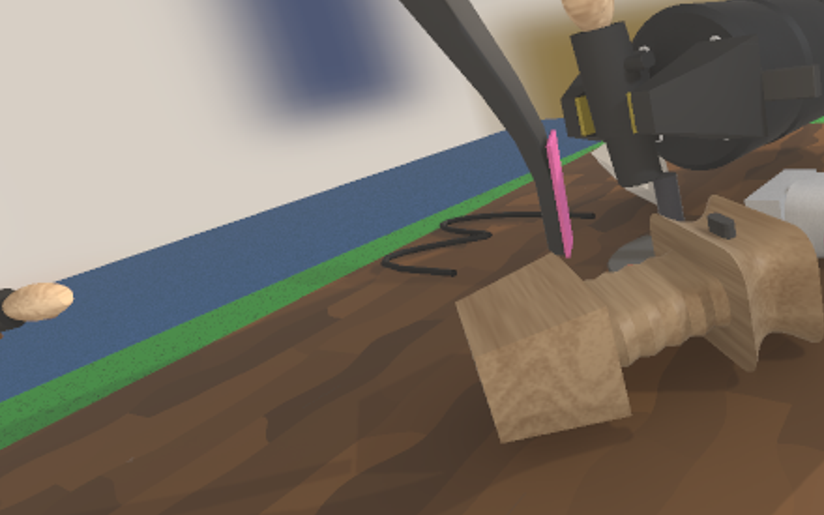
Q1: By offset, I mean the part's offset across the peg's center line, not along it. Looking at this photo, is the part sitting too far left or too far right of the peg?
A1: It's sitting too far left.
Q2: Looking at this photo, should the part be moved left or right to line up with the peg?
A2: It should be moved right.
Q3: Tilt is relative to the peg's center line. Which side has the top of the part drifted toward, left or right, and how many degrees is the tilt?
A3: Left, 5°
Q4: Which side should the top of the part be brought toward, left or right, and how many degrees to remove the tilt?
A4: Right, 5°
